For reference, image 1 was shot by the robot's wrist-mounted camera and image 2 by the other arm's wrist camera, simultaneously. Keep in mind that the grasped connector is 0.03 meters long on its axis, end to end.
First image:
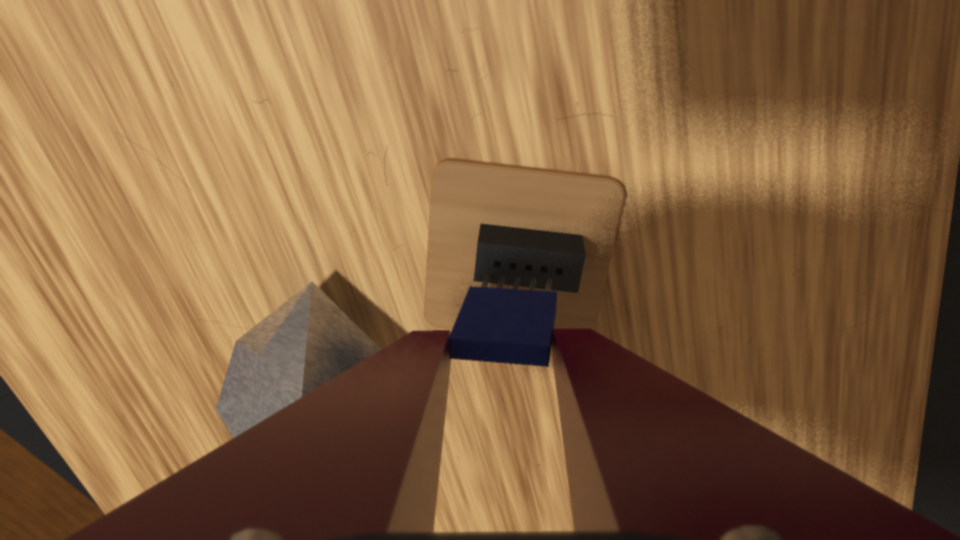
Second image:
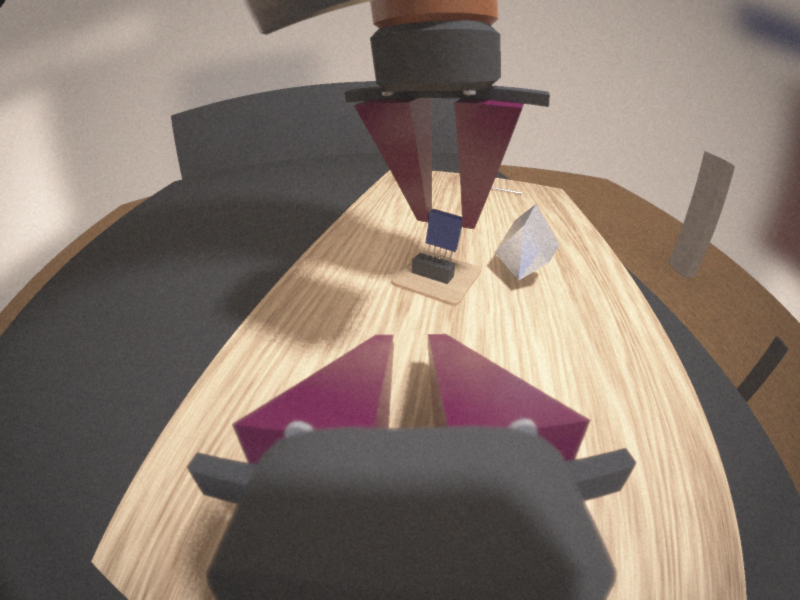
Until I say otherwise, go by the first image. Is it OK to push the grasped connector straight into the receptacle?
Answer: Not yet. Tilt the grasped connector's back end 6.1 degrees right and 3.1 degrees farther from the camera, pivoting on its leading end. Roll it 6.9 degrees clockwise, as seen from its back end. Move the grasped connector 2.3 mm right and 2.2 mm closer to the camera. Then slide it straight in.
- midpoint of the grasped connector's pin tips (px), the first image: [518, 278]
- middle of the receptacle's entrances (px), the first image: [528, 268]
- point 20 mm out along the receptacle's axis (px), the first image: [528, 318]
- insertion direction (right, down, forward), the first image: [0.06, -0.49, 0.87]
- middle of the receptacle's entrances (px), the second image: [433, 260]
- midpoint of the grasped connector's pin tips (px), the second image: [438, 258]
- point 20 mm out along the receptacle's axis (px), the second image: [436, 230]
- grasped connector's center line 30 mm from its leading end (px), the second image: [447, 213]
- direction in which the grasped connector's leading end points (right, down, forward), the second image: [-0.09, 0.73, 0.68]
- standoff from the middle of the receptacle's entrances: 1.0 mm
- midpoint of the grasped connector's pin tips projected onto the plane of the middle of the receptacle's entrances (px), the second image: [438, 260]
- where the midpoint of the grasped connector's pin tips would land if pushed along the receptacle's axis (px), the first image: [518, 276]
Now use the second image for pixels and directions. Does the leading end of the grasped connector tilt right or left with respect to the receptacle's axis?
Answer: left
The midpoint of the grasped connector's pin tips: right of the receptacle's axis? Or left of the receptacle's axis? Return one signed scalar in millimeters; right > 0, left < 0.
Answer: 2.8
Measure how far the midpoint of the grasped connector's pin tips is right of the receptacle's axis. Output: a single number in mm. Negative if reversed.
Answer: 2.8
